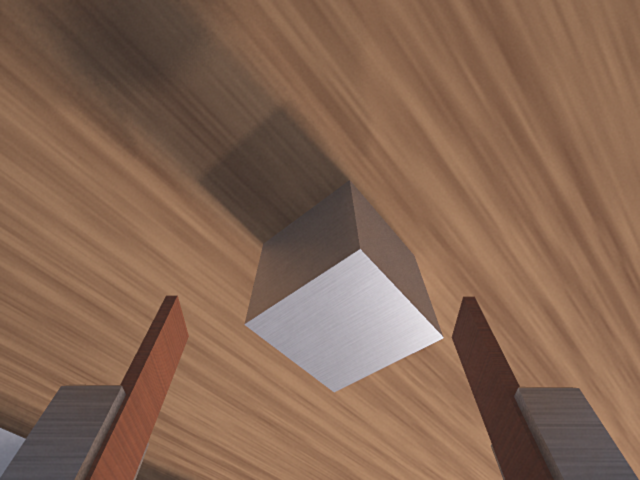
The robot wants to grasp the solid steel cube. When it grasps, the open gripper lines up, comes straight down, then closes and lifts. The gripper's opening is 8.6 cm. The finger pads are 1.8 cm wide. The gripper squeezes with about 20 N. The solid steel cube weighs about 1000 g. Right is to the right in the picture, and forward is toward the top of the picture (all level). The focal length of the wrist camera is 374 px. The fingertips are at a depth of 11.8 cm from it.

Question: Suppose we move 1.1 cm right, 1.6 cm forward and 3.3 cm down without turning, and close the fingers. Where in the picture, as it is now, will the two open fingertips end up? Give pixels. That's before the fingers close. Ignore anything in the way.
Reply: [234, 219] and [469, 220]

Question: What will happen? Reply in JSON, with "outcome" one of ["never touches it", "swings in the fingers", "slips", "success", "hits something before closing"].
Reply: {"outcome": "slips"}

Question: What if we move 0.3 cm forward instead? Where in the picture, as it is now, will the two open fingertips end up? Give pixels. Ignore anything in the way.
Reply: [181, 307] and [458, 309]

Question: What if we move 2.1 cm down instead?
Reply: [201, 273] and [438, 274]
